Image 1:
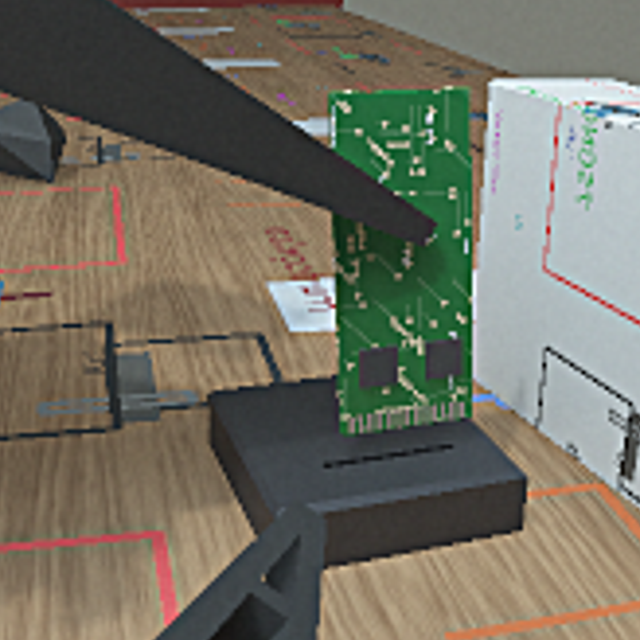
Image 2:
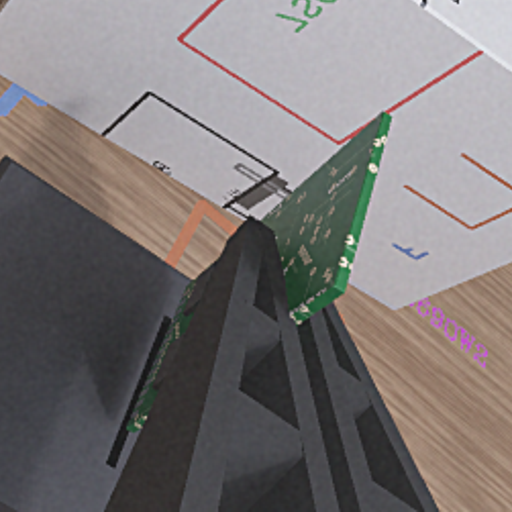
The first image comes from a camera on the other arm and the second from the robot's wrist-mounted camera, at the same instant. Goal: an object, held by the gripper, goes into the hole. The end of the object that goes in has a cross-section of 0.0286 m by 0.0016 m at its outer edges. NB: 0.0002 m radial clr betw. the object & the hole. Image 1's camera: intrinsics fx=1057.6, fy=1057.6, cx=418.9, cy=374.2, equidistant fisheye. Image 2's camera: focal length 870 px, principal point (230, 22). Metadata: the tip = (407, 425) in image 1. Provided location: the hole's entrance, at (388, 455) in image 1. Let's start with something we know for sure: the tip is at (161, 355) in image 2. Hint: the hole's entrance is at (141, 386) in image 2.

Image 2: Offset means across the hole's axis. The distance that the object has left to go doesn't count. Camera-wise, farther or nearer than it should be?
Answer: Farther
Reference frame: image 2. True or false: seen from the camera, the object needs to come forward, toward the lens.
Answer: True
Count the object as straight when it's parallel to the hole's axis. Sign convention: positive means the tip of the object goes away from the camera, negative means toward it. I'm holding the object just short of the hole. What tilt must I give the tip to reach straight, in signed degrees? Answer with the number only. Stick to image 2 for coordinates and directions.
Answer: -6
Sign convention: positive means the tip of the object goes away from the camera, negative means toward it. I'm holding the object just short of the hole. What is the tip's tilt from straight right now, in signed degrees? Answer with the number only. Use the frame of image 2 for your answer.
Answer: 6
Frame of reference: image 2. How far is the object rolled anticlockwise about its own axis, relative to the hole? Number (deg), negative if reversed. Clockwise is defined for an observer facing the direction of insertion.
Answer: -2
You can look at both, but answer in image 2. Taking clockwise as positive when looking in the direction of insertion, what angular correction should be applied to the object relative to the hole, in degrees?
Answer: -2°
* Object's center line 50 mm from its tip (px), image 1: (402, 183)
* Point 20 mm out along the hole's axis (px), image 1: (392, 367)
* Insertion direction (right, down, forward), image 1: [-0.05, 0.91, 0.41]
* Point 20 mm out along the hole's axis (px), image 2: (198, 360)
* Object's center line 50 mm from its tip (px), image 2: (295, 248)
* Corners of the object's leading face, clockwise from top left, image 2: (186, 286), (193, 290), (133, 433), (125, 429)
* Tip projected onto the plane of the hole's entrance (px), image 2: (145, 363)
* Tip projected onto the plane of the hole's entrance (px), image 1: (406, 451)
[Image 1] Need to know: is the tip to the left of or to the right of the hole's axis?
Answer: Right
